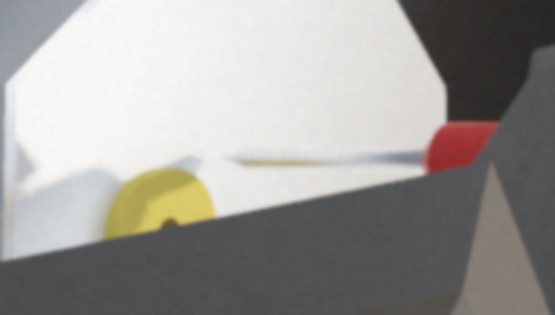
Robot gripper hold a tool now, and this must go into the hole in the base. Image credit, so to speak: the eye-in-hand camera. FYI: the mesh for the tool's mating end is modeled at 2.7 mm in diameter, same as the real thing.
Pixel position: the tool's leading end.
(222, 158)

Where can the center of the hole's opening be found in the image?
(169, 231)

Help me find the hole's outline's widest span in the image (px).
29 px

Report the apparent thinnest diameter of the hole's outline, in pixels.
21 px

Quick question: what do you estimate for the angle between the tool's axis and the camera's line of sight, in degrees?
47°

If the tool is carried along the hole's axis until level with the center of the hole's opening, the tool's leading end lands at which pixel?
(221, 158)

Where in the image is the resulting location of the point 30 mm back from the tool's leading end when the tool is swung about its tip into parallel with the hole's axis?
(435, 154)

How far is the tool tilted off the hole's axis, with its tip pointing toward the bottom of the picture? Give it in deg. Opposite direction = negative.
-1

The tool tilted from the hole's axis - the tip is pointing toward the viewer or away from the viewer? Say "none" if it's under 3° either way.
none

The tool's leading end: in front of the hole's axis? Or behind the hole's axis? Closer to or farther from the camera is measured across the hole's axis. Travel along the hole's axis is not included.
Behind

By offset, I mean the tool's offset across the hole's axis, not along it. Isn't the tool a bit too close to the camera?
No
